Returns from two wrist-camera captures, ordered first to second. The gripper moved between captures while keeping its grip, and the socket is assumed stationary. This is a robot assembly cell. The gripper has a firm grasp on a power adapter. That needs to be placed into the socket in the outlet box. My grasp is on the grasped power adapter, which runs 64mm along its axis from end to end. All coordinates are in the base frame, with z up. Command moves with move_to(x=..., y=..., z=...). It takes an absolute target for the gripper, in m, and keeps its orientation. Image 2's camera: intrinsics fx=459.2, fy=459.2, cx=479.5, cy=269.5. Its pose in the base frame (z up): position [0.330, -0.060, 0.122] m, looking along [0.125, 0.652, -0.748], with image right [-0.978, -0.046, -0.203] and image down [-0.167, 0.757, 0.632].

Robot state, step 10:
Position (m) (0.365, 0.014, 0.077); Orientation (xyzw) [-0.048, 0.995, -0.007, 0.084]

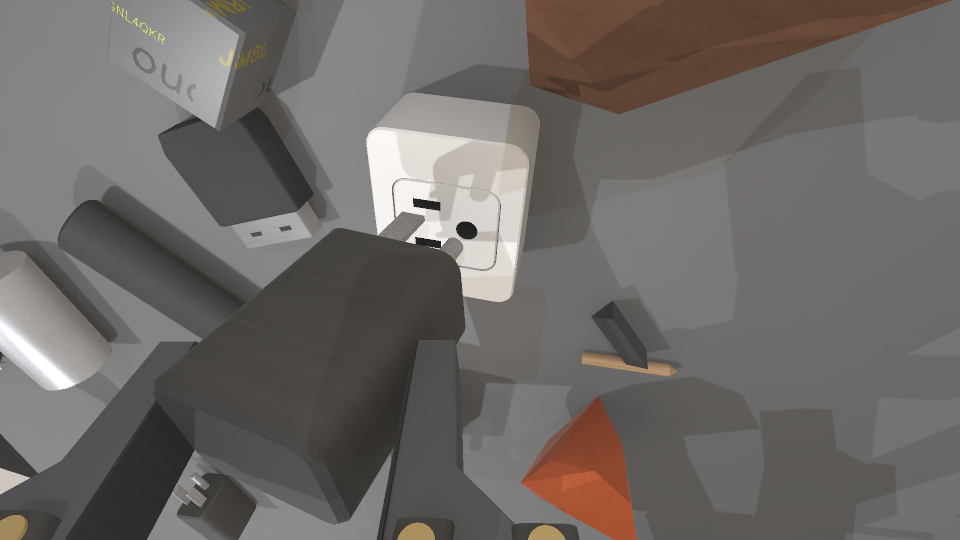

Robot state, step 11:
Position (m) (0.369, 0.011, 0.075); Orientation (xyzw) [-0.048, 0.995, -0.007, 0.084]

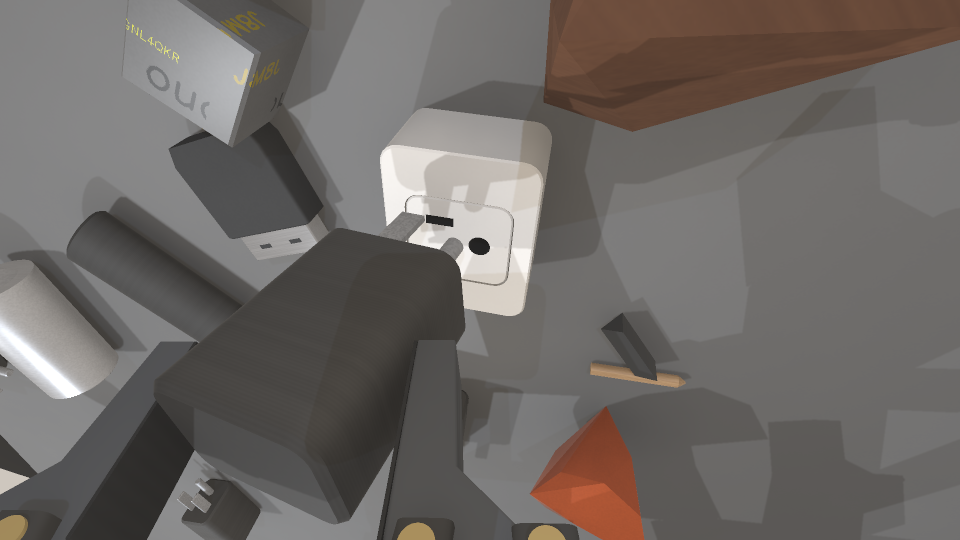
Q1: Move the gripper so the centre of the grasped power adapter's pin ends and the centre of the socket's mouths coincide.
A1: move_to(x=0.364, y=0.015, z=0.069)
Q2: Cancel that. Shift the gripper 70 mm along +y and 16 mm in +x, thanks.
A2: move_to(x=0.385, y=0.081, z=0.075)
